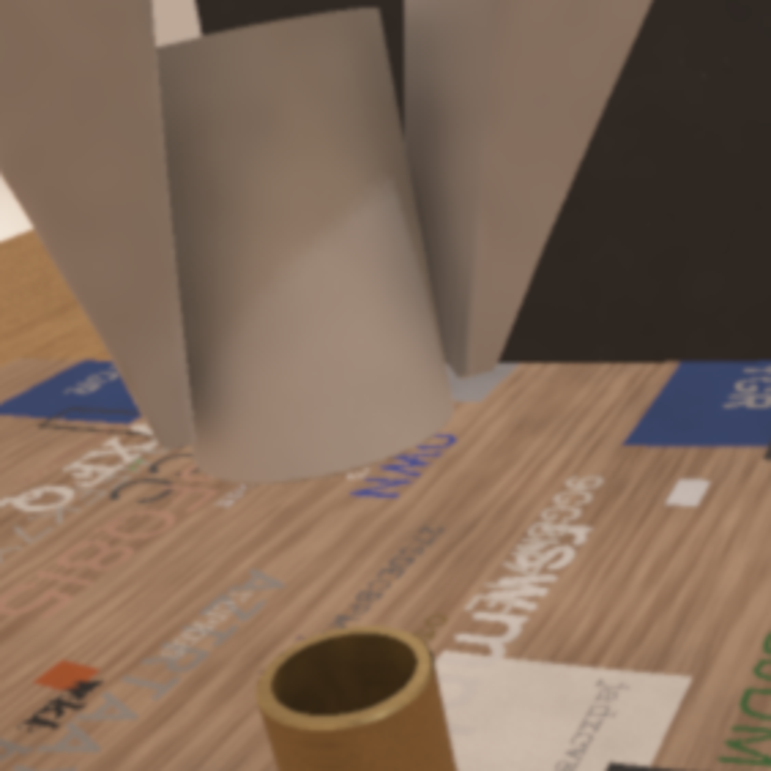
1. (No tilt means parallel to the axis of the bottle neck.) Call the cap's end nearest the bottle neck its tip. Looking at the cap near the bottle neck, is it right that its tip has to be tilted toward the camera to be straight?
No
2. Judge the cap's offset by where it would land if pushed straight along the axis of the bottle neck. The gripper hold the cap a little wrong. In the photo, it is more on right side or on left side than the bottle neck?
Right side
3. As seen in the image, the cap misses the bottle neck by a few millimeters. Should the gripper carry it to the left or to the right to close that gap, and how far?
To the left, 3 mm
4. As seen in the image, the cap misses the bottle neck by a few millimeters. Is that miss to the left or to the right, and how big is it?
To the right, 3 mm
